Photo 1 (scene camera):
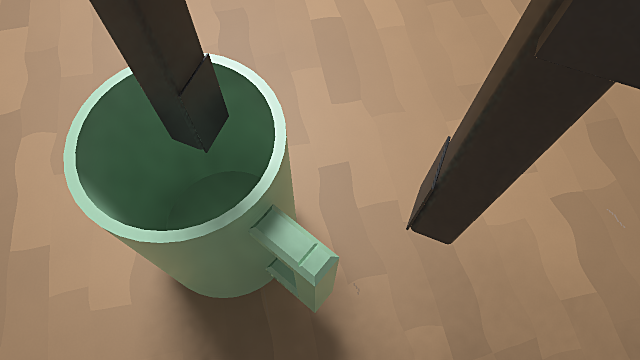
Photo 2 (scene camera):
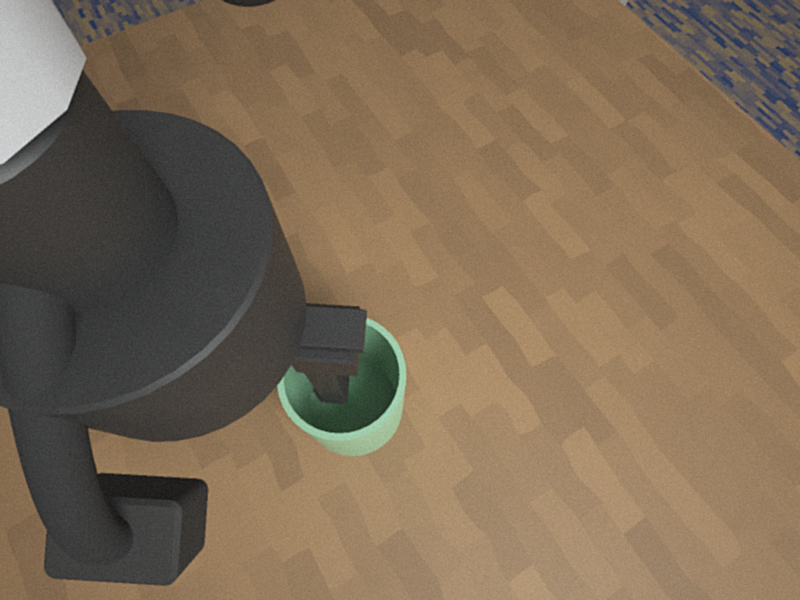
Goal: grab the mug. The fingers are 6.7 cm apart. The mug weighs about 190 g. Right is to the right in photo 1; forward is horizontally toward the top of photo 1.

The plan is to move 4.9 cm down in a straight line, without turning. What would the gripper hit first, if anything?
Nothing
